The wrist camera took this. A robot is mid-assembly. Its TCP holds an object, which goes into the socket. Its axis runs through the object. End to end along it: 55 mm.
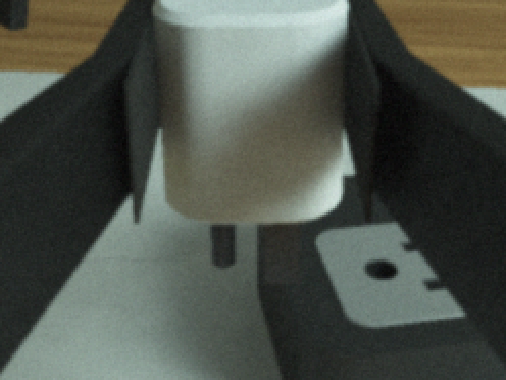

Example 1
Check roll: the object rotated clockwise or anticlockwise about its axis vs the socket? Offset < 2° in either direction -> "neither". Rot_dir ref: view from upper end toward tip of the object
clockwise
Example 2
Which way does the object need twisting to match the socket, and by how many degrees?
Counterclockwise, 10°
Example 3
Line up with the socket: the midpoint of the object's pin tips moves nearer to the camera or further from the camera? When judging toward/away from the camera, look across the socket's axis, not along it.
further
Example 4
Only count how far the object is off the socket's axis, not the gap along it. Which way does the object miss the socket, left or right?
left
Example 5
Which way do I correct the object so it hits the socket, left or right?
right
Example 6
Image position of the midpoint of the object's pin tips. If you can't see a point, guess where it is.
(254, 262)
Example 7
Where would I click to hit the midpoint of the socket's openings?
(408, 266)
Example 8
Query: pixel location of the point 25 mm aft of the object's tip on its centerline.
(252, 147)
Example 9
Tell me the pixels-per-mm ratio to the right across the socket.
5.0
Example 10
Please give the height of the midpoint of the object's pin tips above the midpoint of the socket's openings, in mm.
6
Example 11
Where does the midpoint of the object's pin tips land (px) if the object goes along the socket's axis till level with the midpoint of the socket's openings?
(254, 289)
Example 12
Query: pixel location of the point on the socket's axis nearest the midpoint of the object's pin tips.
(410, 239)
